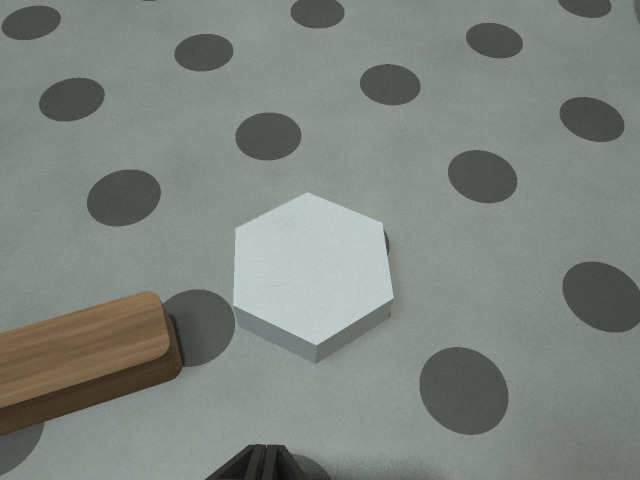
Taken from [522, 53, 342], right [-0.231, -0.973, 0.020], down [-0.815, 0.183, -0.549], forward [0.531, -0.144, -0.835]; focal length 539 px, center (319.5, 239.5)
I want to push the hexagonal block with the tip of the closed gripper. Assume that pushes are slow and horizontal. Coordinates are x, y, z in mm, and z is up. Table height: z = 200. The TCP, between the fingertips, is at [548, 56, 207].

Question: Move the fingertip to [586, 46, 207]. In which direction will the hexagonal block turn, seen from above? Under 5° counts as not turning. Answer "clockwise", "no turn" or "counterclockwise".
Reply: clockwise

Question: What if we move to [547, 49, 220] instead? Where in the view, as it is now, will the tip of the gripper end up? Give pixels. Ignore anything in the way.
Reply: [299, 456]
